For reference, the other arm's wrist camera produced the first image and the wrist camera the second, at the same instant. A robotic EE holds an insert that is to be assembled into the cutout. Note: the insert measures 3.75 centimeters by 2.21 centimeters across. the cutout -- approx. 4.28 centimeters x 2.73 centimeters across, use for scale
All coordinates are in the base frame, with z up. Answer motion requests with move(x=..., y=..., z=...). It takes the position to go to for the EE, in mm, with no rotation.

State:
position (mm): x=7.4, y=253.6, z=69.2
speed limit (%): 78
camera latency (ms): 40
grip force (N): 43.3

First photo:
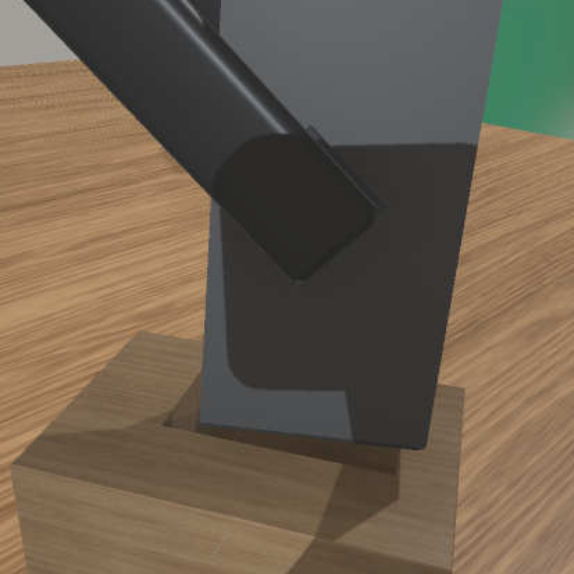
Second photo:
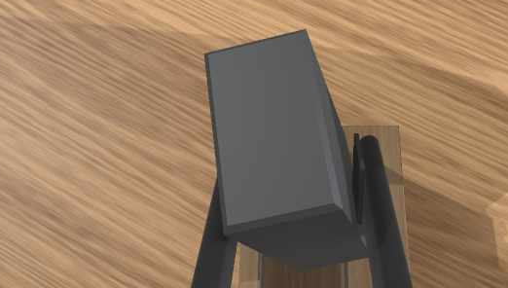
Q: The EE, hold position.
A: move(x=7.4, y=253.6, z=69.2)
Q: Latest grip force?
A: 43.3 N
